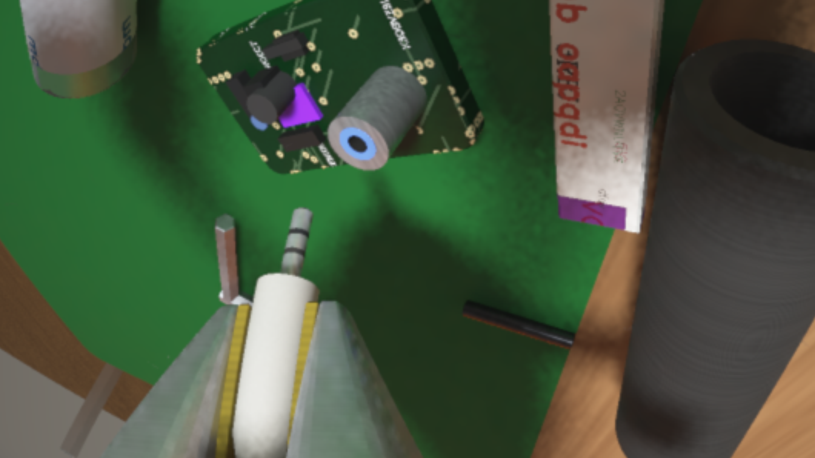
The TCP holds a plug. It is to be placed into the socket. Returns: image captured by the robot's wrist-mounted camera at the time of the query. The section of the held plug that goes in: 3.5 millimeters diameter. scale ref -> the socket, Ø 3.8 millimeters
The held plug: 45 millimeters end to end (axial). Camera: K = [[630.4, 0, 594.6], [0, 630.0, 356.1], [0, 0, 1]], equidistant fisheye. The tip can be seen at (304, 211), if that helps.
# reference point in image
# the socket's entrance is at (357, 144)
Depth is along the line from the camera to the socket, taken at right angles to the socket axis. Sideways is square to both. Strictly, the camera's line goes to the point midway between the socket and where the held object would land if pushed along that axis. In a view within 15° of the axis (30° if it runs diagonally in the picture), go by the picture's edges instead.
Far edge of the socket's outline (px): (353, 149)
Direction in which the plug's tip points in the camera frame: [0.00, -0.95, 0.31]
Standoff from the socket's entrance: 10.4 mm
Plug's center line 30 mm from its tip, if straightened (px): (210, 359)
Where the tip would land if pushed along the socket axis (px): (333, 170)
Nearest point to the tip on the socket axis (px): (326, 186)
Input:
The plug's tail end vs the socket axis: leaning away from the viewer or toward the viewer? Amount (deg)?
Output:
Away, 0.9 degrees
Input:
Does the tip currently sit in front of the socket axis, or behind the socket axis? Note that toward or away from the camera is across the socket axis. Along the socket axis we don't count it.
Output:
Behind
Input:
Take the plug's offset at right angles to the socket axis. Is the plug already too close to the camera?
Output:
No
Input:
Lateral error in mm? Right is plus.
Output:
-0.6 mm
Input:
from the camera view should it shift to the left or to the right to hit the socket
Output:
to the right
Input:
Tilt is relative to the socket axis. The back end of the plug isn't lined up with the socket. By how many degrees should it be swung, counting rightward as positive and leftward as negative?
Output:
-20.1°
